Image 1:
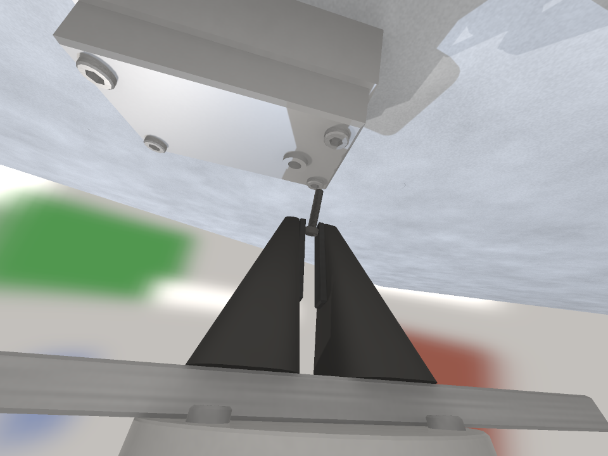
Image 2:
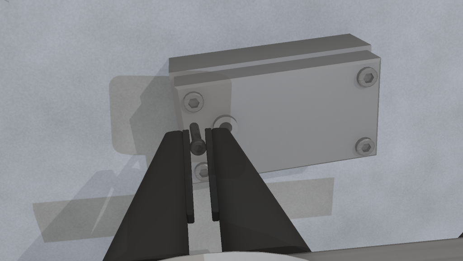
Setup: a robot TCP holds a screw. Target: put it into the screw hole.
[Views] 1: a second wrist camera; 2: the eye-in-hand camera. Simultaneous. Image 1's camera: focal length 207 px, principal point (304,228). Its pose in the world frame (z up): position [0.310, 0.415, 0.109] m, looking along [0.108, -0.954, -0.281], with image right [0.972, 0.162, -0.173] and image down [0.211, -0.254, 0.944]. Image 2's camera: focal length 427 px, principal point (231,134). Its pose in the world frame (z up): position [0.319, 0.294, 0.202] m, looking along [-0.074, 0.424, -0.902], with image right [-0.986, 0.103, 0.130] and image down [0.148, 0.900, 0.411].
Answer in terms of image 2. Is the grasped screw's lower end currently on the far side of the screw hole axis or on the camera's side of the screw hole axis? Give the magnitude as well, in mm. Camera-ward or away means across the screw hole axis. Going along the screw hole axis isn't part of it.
camera's side, 5.1 mm

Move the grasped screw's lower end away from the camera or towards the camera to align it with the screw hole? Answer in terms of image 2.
away

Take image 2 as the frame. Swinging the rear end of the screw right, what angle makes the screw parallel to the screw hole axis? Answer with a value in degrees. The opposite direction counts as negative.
-1.7
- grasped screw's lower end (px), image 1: (319,190)
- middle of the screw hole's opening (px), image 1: (294,165)
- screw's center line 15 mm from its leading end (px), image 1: (311,230)
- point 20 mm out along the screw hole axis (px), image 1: (282,221)
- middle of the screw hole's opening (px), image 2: (225,128)
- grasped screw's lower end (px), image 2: (193,126)
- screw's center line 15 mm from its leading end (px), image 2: (198,146)
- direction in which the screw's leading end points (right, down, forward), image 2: [-0.16, -0.41, 0.90]
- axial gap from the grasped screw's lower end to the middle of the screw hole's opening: 4.7 mm
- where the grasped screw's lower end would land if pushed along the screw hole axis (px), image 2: (193,120)
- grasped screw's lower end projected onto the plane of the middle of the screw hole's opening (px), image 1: (321,178)
